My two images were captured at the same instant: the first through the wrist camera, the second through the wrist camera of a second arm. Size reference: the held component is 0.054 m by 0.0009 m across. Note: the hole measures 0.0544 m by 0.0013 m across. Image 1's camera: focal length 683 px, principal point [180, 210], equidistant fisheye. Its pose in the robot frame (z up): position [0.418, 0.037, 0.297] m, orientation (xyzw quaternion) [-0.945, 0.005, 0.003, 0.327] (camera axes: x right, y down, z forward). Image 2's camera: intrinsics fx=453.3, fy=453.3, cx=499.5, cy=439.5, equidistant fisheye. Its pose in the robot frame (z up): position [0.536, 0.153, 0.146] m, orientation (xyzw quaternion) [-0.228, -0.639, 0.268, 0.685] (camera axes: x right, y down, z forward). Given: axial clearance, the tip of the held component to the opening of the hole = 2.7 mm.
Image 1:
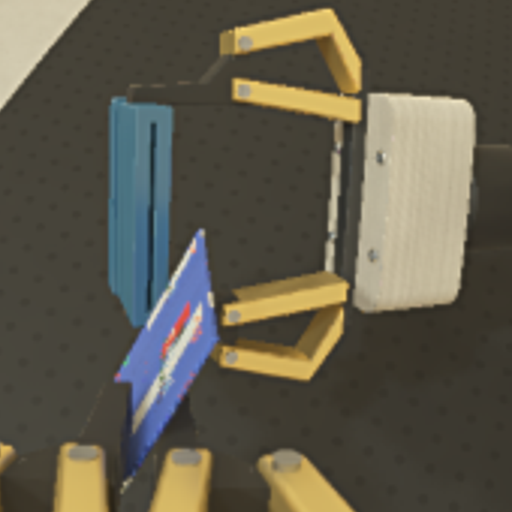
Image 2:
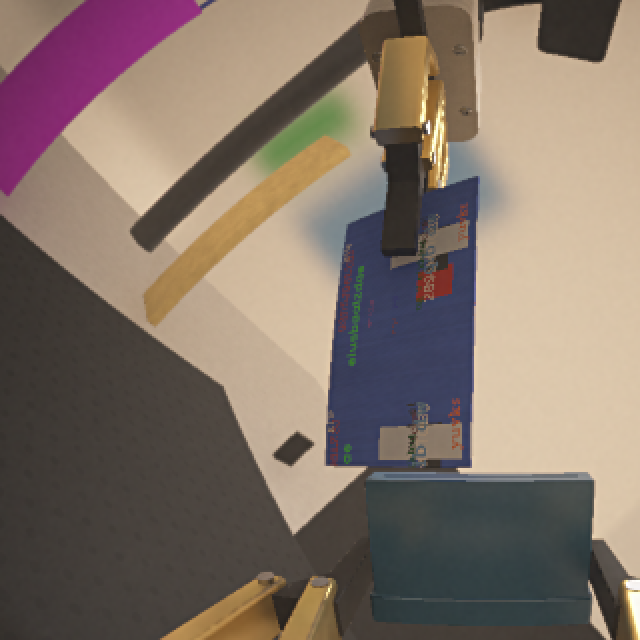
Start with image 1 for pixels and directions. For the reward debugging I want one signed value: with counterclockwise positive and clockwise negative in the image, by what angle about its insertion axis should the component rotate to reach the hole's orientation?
27°

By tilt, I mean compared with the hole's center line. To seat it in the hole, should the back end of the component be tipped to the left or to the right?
right

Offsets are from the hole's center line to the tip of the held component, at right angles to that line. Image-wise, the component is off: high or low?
Low

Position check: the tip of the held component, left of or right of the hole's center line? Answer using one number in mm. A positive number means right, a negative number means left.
0

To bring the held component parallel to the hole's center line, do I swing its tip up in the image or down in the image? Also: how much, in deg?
1 deg up

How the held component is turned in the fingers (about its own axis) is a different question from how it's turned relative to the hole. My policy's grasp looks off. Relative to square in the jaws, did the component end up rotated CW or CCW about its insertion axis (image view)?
CW

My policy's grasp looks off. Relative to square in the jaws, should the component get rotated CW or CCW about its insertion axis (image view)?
CCW
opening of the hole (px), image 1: [152, 220]
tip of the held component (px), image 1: [155, 309]
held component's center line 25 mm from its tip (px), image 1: [151, 340]
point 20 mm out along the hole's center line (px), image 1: [166, 236]
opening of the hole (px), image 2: [479, 476]
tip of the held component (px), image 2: [388, 467]
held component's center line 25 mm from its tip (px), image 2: [391, 379]
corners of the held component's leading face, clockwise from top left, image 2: [327, 466], [465, 467], [467, 467], [329, 466]
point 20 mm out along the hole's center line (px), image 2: [479, 404]
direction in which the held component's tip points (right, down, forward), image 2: [-0.01, 1.00, -0.08]
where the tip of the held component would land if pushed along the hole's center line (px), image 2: [389, 476]
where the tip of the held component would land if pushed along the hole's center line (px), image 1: [154, 306]

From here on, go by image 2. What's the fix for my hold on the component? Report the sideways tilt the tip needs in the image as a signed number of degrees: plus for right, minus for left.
3°

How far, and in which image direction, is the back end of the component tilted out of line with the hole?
3° to the right

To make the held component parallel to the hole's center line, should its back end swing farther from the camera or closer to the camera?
closer

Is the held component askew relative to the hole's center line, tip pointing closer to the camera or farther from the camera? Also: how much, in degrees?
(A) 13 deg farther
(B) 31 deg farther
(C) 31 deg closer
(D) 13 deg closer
D
